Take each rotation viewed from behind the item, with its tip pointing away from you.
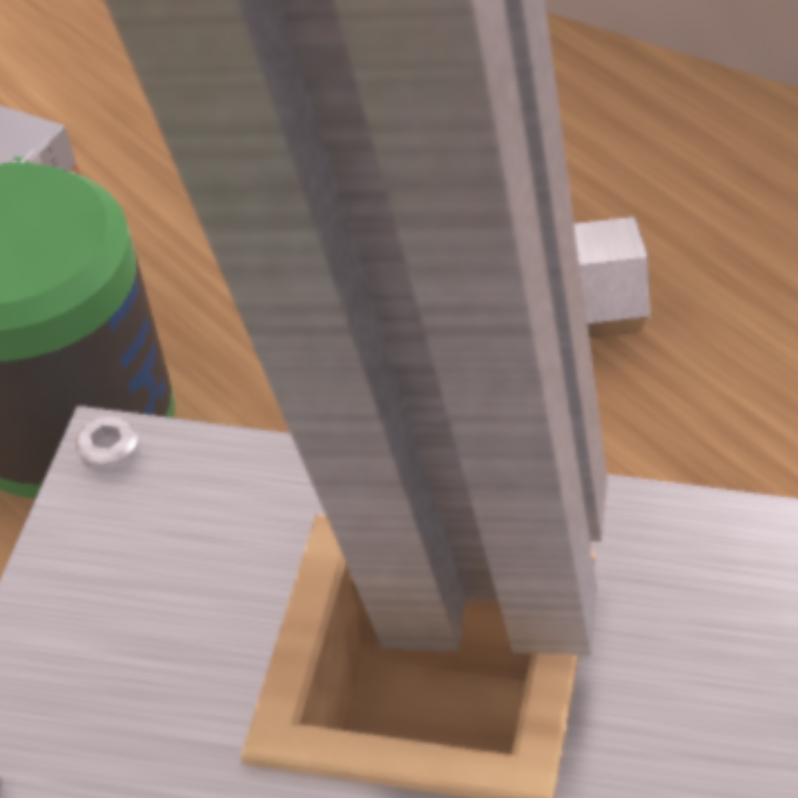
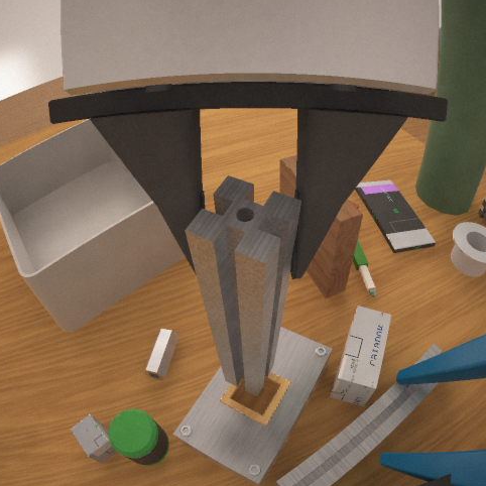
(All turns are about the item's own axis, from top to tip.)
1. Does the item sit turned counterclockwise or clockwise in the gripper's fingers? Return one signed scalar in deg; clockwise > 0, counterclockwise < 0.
28
